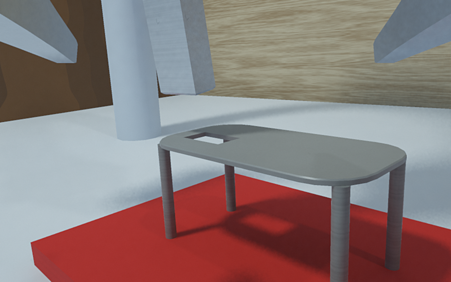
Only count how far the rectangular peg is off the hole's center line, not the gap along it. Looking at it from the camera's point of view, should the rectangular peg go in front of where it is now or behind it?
front
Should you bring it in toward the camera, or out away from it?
In toward the camera
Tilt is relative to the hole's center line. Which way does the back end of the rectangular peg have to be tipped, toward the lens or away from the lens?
Away from the lens
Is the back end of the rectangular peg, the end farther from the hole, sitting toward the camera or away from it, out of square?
Toward the camera
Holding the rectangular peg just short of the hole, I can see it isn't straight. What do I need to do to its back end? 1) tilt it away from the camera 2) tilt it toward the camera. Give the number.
1
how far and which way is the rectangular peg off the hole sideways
8 mm left
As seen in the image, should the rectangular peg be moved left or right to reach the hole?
Right
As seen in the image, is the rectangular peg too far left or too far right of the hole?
Too far left
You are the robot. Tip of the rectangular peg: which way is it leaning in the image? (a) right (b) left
a
